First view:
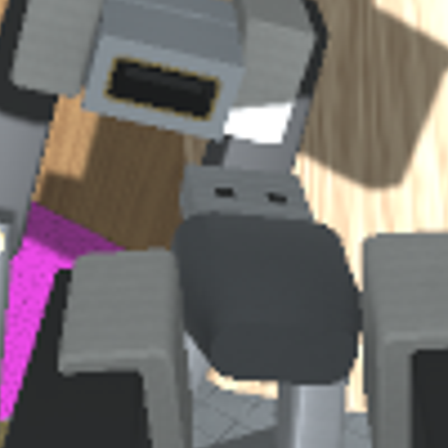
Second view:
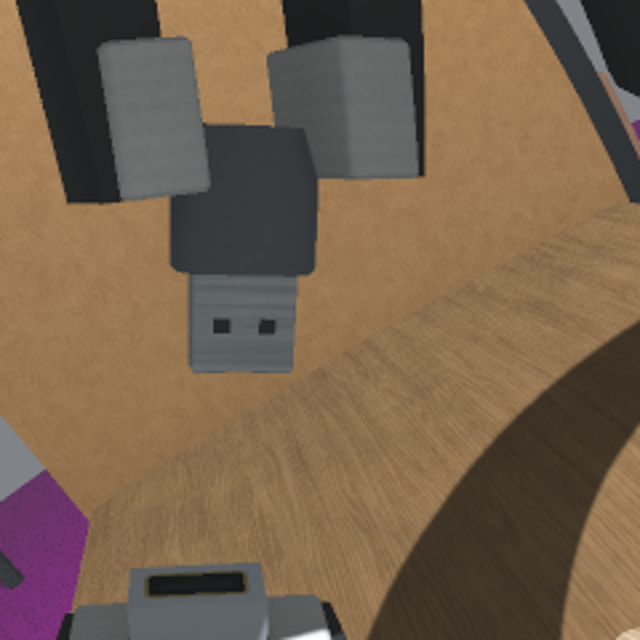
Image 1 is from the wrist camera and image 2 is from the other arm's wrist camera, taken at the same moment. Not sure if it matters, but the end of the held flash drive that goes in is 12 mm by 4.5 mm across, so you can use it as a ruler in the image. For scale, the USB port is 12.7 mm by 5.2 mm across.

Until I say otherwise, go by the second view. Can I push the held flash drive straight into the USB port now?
Not yet. Swing the held flash drive's back end 3.9° left, pivoting on its tip. Twist it 6.0° clockwise, as seen from its back end. Move the held flash drive 6.5 mm left and 3.5 mm closer to the camera. Then guide it straight in.
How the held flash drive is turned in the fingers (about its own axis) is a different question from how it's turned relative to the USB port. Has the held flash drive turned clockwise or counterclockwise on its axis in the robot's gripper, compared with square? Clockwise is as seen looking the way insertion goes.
clockwise
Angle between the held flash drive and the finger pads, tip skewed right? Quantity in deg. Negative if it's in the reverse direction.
-6.5
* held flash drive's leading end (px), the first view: [239, 187]
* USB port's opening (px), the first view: [162, 88]
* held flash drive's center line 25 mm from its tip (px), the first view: [277, 326]
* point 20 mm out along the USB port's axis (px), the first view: [166, 164]
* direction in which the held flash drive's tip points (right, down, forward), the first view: [-0.10, -0.62, 0.78]
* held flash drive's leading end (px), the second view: [239, 368]
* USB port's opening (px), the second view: [196, 584]
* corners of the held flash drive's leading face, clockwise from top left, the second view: [187, 363], [284, 363], [293, 373], [192, 373]
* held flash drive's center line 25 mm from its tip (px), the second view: [244, 161]
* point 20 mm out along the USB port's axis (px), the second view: [188, 441]
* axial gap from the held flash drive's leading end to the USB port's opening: 27.9 mm
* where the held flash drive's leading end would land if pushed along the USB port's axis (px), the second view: [244, 569]
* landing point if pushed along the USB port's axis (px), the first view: [222, 77]
